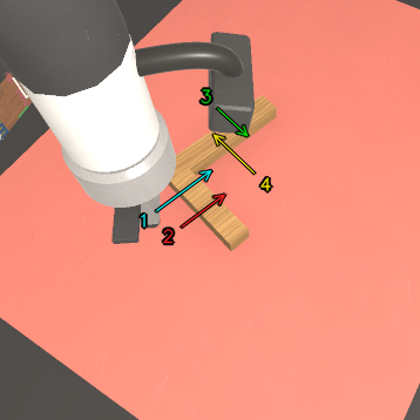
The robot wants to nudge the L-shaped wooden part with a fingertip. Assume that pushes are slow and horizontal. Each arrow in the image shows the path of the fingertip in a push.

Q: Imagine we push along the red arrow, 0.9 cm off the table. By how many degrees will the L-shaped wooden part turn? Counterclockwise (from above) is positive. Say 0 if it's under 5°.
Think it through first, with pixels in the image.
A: The push goes from (181, 226) to (224, 195).
In the image, it goes mostly right.
The center of mass is at (216, 166).
The push's line passes below the center of mass.
Pushing right, below the center of mass, turns it counterclockwise.
Answer: 16
